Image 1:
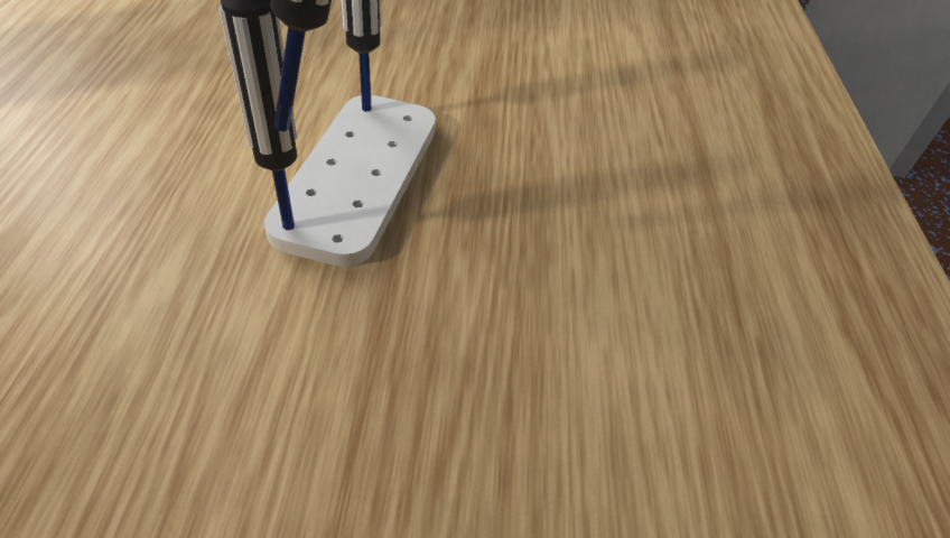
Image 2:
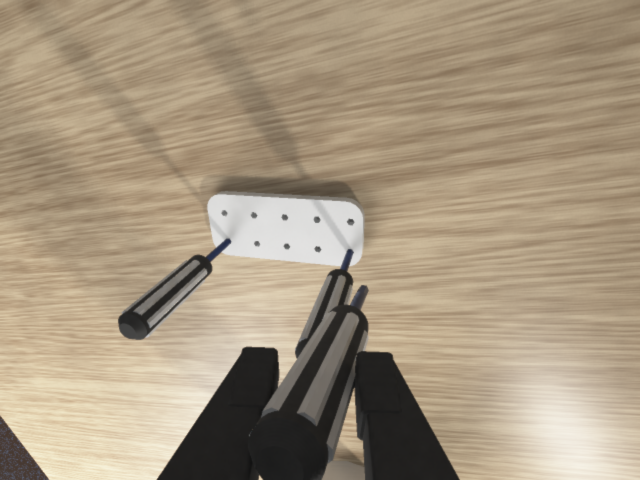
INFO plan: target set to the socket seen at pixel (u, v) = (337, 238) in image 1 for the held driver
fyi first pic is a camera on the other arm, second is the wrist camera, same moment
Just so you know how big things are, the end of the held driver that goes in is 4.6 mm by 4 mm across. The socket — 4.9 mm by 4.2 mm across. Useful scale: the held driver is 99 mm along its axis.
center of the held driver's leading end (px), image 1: (281, 127)
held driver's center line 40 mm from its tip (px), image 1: (299, 9)
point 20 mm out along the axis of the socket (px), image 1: (333, 199)
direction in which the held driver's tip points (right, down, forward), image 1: [-0.33, 0.60, 0.73]
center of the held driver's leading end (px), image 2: (363, 289)
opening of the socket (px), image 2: (350, 222)
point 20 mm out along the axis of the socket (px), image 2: (344, 235)
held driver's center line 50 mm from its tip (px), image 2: (340, 339)
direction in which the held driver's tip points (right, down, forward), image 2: [0.26, -0.17, 0.95]
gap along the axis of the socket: 61 mm
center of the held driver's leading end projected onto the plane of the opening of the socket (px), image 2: (376, 234)
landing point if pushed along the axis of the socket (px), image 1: (304, 263)
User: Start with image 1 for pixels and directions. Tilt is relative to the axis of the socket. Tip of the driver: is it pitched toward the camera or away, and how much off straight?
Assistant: Away, 6°
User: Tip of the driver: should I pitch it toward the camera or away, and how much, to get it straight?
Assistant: Toward, 6°
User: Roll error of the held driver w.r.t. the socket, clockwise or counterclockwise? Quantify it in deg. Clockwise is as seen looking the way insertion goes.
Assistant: Can't tell exactly from this view: somewhere between 23° clockwise and 8° counterclockwise. A closer look or another angle would help.
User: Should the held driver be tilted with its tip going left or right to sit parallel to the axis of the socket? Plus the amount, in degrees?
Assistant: right, 14°
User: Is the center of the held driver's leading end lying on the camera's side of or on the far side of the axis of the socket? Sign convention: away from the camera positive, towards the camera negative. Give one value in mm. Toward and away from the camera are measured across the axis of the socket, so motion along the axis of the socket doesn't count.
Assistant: -11
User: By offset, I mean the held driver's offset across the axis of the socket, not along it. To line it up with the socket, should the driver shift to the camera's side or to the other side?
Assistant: the other side
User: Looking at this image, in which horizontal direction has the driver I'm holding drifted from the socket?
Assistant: To the left.
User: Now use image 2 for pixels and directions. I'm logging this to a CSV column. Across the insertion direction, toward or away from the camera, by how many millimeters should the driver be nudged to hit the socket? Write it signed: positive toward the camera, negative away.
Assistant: 2
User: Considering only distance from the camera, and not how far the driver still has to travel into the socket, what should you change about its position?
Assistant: Move it closer to the camera
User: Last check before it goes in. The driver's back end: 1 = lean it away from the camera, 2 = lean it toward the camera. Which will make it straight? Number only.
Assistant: 1
